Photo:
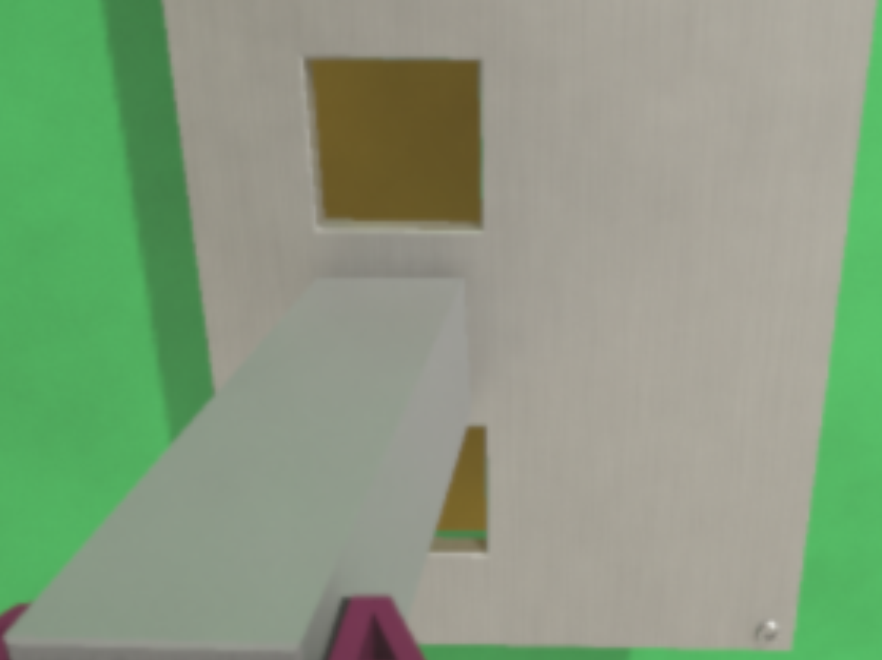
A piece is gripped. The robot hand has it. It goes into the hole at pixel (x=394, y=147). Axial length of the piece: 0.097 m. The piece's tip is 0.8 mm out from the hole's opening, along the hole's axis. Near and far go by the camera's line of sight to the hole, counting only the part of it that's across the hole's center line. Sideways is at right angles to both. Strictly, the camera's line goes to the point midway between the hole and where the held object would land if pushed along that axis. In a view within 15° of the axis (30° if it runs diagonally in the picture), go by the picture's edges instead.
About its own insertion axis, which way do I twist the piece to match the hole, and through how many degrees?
Clockwise, through 2 degrees.

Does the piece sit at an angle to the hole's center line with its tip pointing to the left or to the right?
right

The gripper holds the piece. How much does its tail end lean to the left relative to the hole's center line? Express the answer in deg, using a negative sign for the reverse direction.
+2

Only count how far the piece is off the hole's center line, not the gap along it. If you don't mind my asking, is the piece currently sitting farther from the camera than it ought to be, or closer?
farther

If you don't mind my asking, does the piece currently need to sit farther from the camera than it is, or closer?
closer
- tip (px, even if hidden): [396, 345]
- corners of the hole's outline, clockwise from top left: [302, 58], [478, 61], [481, 231], [316, 228]
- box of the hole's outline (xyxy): [302, 58, 481, 231]
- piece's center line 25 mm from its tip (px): [363, 406]
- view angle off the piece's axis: 26°
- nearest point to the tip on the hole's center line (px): [394, 148]
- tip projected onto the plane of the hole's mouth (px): [397, 343]
